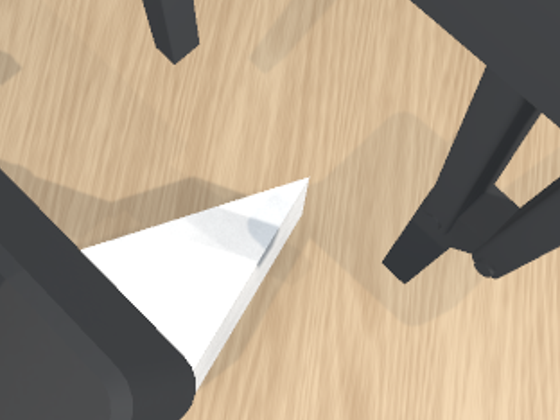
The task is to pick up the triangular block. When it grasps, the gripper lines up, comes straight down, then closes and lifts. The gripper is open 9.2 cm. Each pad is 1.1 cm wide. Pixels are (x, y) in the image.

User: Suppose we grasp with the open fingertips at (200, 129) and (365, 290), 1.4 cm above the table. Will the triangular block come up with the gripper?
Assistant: Yes
